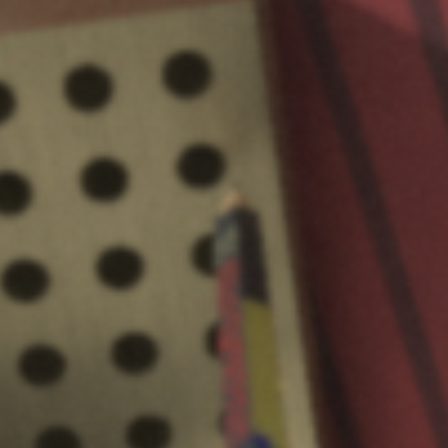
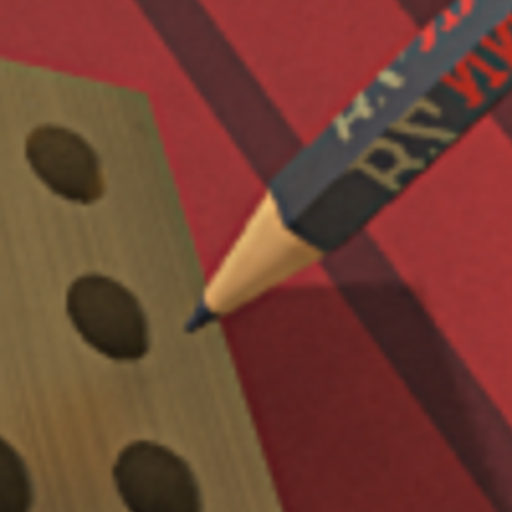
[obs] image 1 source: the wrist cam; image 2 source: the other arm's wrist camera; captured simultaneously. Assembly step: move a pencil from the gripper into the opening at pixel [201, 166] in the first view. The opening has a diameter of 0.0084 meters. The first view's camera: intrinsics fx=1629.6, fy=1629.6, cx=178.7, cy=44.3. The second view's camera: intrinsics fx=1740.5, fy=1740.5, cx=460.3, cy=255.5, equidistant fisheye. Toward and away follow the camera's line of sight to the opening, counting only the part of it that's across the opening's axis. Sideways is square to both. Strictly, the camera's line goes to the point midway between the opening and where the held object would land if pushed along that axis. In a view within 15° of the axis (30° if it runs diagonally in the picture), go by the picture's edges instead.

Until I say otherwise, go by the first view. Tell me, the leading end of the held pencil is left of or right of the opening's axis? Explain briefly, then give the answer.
Leading end at (235, 184), opening at (201, 166)
Gap along the axis ≈ 3.1 mm
Pushed straight in, it lands at (234, 177)
Its miss has a component of 32.3 px right
Scale that way ≈ 6.31 px/mm
Offset = 32.3 / 6.31 = 5.1 mm
So: Right
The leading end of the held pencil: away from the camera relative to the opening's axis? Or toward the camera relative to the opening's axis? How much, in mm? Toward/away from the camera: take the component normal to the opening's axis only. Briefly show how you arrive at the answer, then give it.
The first view: leading end at (235, 184), opening at (201, 166)
The second view: leading end at (188, 329), opening at (110, 317)
Let g be the gap along the axis, d the offset away from the first view's camera, and s the offset to the right in the first view
s ≈ 5.1 mm
In the first view it looks 3.0 mm out along the axis: 0.38 g + 0.93 d - 0.02 s = 3.0
In the second view it looks 3.7 mm out along the axis: 0.76 g - 0.47 d + 0.46 s = 3.7
Solving: g = 3.1 mm, d = 2.1 mm
So: Away, 2.1 mm
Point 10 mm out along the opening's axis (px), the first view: (202, 191)
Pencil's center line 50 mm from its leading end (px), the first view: (247, 337)
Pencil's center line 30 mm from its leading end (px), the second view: (427, 100)
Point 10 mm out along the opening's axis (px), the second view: (179, 246)
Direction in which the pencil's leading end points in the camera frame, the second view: [-0.65, 0.56, 0.52]
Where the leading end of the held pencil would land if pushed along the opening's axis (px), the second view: (166, 350)
